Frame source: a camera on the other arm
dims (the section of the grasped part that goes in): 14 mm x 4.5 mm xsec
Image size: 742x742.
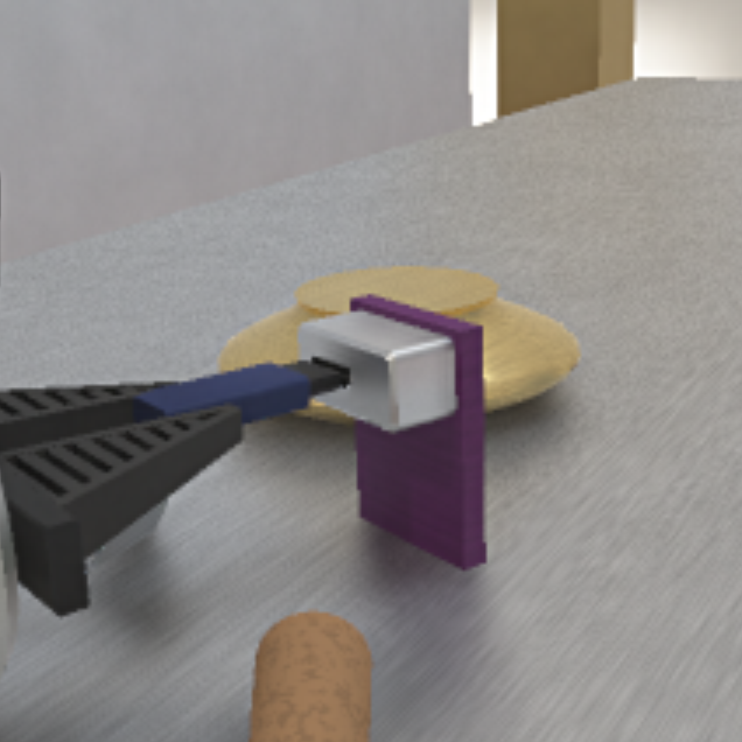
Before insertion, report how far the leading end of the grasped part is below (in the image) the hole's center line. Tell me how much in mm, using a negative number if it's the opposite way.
0.2
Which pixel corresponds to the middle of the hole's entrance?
(331, 373)
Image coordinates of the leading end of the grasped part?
(324, 375)
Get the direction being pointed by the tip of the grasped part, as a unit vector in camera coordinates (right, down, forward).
[0.80, -0.23, 0.55]
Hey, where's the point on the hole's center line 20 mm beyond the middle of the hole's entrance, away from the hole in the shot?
(254, 392)
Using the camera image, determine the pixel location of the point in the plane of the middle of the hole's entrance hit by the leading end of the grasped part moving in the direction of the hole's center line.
(331, 373)
